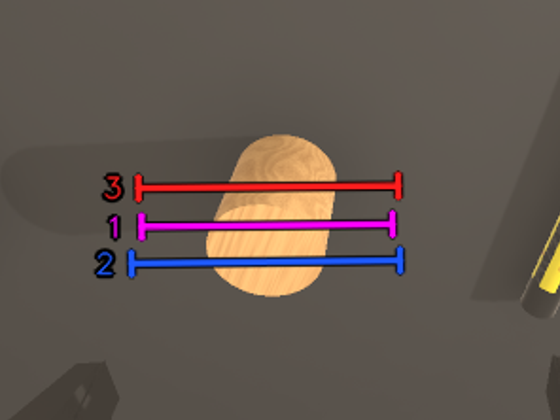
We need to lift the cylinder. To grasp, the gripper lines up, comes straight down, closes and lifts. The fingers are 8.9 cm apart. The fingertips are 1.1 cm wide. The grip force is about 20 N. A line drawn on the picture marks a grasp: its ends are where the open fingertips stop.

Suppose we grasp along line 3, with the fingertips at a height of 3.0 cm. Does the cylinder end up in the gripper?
Yes.
